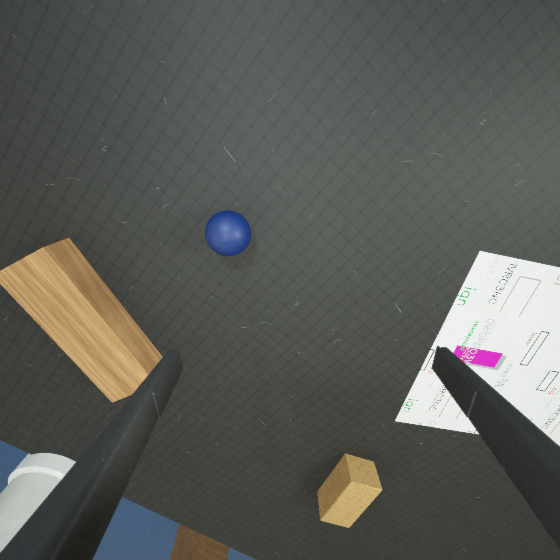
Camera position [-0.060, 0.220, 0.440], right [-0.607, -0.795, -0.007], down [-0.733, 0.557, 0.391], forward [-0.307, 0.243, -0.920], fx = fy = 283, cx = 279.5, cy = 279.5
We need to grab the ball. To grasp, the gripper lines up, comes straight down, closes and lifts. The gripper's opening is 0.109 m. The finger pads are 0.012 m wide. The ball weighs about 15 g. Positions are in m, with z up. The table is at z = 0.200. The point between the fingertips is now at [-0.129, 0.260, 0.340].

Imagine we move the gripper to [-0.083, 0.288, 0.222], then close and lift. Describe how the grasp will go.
It's held firmly, and lifts cleanly.

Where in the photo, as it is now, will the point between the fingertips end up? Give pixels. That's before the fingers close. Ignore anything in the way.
[231, 240]

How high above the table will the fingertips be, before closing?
0.022 m

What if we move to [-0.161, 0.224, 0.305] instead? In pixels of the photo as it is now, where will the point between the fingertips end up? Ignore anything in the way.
[388, 322]

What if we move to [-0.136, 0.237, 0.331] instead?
[356, 329]
